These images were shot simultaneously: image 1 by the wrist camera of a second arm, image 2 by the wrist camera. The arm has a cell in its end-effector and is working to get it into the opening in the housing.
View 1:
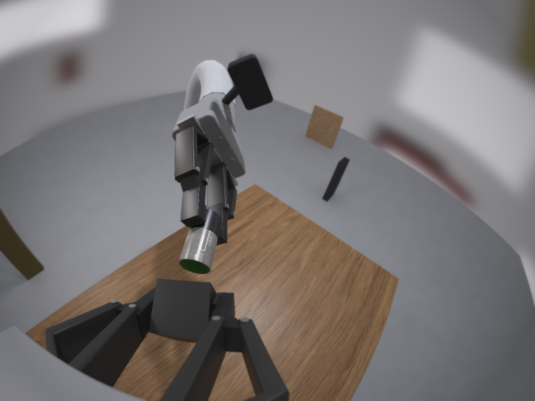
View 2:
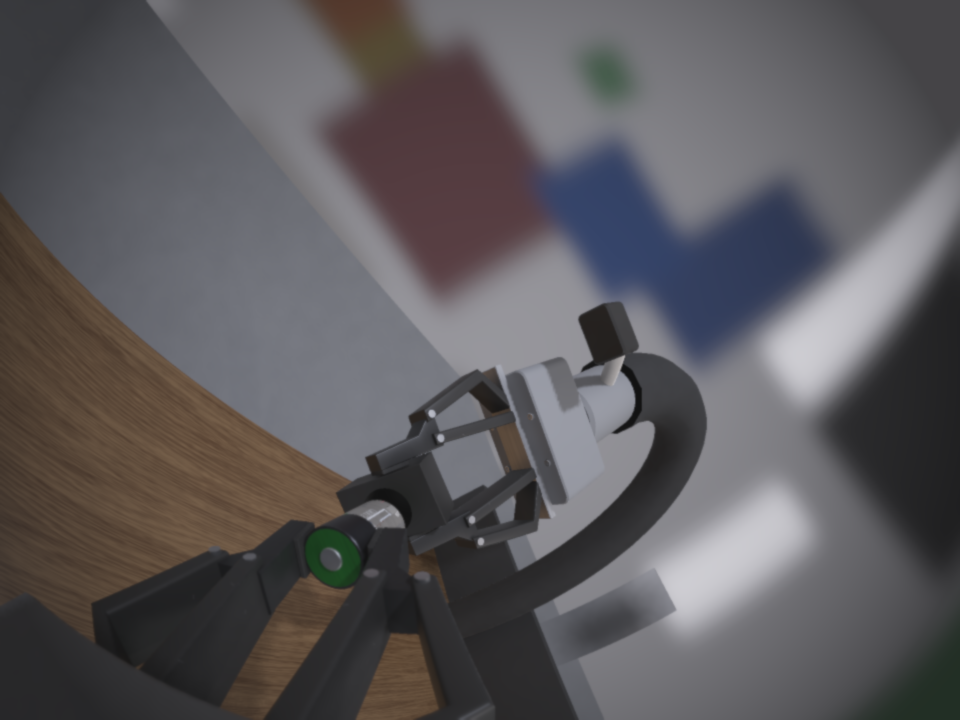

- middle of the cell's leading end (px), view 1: [194, 267]
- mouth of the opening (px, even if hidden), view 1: [192, 293]
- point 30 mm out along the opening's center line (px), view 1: [197, 258]
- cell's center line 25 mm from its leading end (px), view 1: [201, 240]
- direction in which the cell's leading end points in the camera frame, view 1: [-0.06, 0.72, -0.69]
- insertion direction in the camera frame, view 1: [0.05, 0.75, -0.66]
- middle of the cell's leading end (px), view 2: [379, 525]
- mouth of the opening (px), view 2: [387, 512]
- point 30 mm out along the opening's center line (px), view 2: [370, 532]
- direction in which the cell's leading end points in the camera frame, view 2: [0.11, 0.15, 0.98]
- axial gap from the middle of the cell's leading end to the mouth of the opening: 20.9 mm
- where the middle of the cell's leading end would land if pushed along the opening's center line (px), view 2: [390, 512]
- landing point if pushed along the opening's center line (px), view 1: [191, 292]

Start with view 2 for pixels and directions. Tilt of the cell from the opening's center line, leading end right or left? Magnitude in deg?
4° right

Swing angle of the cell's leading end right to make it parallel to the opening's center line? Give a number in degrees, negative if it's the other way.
-4

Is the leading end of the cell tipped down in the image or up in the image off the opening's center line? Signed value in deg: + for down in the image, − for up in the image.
5

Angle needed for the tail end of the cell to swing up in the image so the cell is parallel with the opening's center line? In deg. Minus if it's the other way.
-5

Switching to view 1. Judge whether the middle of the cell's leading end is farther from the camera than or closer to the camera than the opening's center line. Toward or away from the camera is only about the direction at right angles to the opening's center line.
closer

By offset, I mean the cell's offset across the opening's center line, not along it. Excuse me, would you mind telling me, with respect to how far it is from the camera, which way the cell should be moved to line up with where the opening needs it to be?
Farther from the camera
